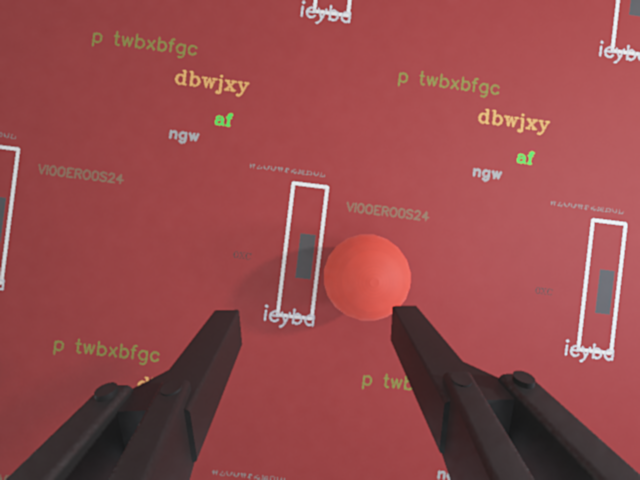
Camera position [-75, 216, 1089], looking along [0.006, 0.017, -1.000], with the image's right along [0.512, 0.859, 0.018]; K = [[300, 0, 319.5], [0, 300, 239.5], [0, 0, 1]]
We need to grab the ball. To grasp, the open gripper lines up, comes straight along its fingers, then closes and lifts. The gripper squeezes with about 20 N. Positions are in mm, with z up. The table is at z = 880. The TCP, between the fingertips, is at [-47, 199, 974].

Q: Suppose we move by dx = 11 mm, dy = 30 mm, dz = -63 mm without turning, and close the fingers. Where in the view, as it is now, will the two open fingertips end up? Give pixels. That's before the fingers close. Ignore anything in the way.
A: [320, 287] and [417, 284]

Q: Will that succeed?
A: Yes.

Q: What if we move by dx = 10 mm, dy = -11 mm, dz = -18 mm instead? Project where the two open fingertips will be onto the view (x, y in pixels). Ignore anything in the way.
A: [241, 348] and [371, 345]

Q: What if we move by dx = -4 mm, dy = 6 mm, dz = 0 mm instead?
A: [249, 310] and [399, 306]
